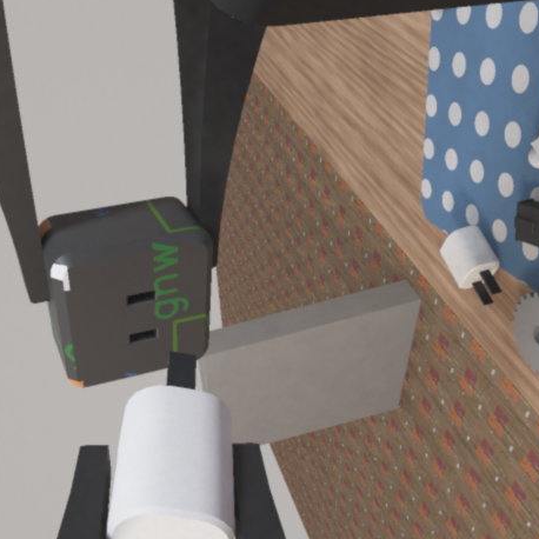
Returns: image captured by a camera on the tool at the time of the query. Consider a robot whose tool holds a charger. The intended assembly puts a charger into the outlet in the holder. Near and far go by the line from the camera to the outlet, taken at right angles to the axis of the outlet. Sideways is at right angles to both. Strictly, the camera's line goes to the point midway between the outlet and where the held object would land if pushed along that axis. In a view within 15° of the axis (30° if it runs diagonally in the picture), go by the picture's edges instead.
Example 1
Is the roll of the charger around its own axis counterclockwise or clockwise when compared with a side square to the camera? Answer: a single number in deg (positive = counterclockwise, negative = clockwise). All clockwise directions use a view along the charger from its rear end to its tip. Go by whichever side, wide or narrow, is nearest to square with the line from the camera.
-8.0

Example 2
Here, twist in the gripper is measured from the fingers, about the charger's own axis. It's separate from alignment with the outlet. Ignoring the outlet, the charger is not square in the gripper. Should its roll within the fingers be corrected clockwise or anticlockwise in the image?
Anticlockwise

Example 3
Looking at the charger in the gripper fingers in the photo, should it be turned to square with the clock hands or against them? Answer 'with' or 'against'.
against

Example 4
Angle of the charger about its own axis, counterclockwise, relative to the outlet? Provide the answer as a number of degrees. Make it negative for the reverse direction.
-10.6

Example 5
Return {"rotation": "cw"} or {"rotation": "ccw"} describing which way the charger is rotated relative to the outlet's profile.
{"rotation": "cw"}

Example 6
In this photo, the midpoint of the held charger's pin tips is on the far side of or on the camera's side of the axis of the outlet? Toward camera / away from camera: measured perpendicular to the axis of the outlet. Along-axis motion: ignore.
Camera's side

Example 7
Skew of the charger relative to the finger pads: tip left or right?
Right

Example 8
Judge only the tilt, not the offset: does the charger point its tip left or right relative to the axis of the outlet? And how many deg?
21.1° right

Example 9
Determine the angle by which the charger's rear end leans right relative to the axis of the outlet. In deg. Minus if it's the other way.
-21.1

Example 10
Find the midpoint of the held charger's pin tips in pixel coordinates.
x=177, y=374

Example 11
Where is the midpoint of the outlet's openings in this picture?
x=142, y=317

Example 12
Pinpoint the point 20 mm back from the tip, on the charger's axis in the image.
x=173, y=437

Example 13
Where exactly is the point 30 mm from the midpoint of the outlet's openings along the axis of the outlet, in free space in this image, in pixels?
x=180, y=388

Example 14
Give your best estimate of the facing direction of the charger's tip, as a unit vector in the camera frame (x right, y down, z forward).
[0.06, -0.68, 0.73]

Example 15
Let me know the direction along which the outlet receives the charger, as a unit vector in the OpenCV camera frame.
[-0.32, -0.63, 0.71]

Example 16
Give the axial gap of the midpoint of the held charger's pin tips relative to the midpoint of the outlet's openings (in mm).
27.2

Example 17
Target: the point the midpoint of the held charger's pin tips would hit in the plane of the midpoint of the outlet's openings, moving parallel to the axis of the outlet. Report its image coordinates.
x=143, y=311
